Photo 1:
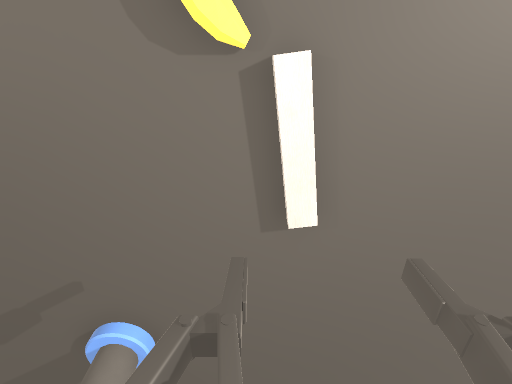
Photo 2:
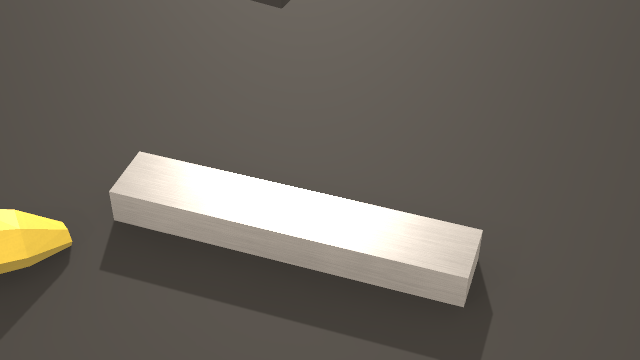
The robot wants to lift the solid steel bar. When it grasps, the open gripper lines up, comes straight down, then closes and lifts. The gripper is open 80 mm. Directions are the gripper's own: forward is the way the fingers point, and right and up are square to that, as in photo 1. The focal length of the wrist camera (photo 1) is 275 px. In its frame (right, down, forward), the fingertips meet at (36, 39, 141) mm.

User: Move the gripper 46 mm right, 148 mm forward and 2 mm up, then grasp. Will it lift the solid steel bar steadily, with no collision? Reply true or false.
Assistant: false
